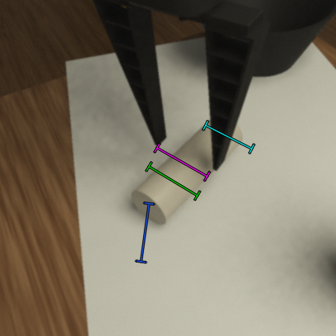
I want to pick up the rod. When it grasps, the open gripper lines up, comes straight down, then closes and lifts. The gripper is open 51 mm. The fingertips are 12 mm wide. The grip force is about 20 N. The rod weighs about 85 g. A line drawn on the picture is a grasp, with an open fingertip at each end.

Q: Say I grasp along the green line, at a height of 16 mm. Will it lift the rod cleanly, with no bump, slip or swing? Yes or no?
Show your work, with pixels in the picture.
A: Open fingertips: [148, 166] and [197, 195]
Way in: clear.
The fingers overlap it by 18 mm from their tips.
Width at the pads: 33 mm
Once gripped, the pads press on it head-on.
Weight: about 85 g
Center of mass: [190, 166], 20 mm horizontally from the middle of where it's gripped
The pads can hold that.
Answer: Yes
